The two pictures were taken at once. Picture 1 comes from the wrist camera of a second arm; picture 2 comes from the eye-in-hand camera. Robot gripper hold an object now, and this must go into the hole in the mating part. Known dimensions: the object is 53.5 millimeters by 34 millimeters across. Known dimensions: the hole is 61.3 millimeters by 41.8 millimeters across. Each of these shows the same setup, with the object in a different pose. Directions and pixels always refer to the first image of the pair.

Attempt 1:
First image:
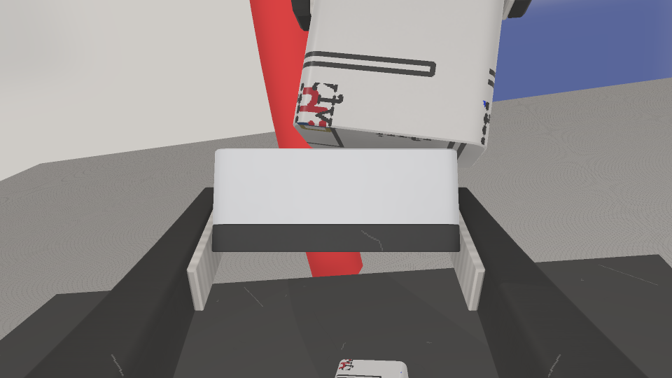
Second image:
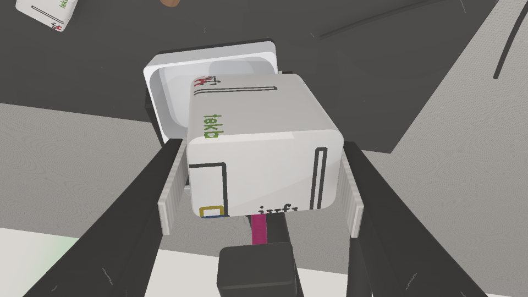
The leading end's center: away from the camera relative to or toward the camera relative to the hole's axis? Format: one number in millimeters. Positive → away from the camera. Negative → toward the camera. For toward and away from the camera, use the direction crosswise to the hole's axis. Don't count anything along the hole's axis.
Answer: -2.1
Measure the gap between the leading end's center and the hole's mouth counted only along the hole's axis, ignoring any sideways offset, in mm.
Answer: 4.3 mm

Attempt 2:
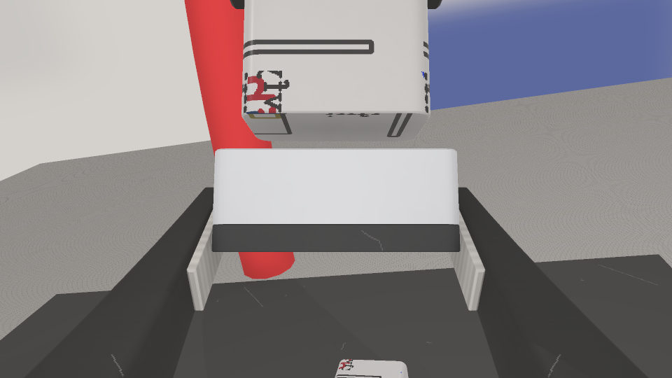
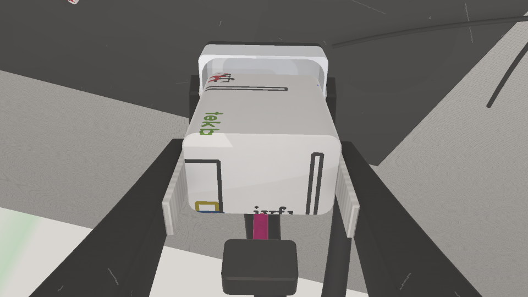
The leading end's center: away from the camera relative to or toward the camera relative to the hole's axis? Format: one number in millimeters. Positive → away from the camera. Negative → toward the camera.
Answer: 0.0
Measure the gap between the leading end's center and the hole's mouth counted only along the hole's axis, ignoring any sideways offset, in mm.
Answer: 11.0 mm

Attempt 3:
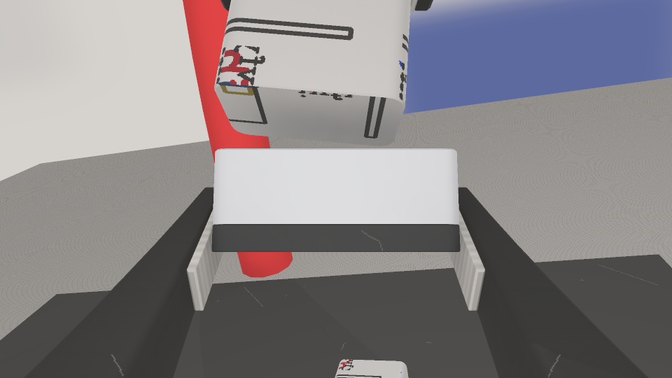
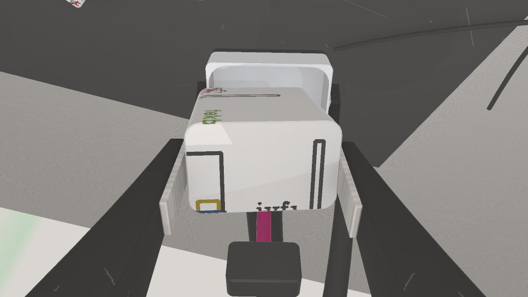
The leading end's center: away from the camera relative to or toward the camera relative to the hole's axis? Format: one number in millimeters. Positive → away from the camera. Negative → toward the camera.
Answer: -2.8
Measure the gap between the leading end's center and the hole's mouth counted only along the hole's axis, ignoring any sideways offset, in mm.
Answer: 13.5 mm

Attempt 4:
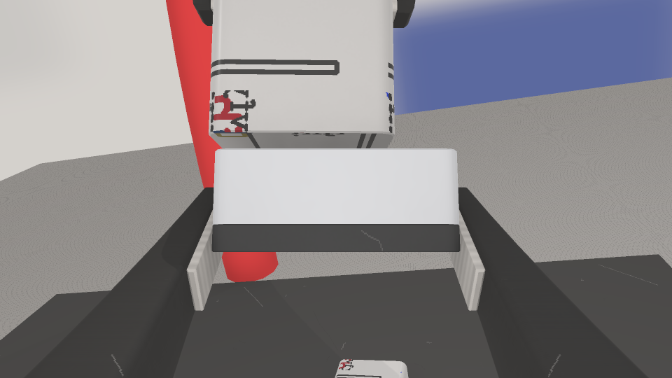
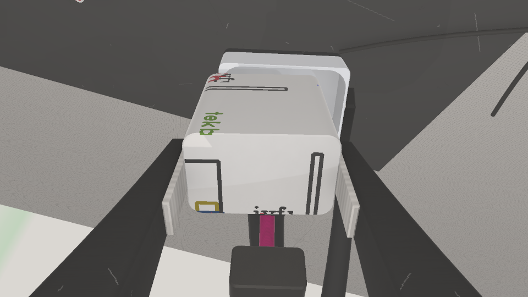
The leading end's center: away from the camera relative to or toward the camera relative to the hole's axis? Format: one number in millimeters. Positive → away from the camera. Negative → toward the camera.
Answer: 3.2
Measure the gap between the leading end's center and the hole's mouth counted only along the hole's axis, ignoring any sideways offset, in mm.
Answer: 6.3 mm
